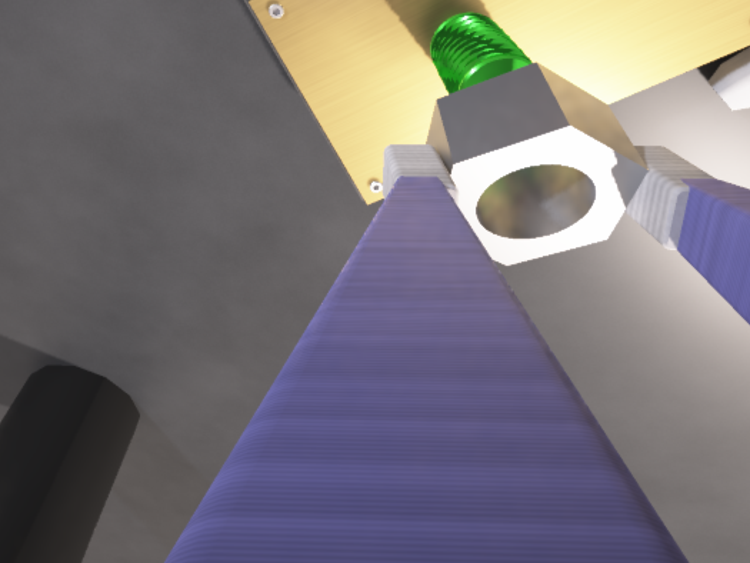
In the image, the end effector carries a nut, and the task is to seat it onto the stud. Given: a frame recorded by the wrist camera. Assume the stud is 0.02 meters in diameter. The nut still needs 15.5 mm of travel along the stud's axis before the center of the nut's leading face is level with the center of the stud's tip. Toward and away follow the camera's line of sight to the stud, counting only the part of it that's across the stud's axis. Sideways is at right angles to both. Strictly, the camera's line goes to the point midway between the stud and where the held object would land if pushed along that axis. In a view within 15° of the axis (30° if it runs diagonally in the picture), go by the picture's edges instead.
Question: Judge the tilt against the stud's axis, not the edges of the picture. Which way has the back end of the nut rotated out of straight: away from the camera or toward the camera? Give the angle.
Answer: Away from the camera, 12°
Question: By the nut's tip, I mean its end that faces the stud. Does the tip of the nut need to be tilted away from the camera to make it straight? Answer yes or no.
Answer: yes
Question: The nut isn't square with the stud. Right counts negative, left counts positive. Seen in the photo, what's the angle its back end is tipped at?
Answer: 9°
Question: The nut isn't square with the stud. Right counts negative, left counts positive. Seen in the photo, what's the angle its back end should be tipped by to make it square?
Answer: -9°
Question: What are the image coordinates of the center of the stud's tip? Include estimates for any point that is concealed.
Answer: (501,96)
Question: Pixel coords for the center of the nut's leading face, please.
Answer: (508,136)
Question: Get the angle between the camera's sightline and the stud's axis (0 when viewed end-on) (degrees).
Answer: 31°
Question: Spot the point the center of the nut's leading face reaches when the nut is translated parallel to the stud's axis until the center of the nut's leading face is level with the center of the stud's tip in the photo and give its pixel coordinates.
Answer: (486,102)
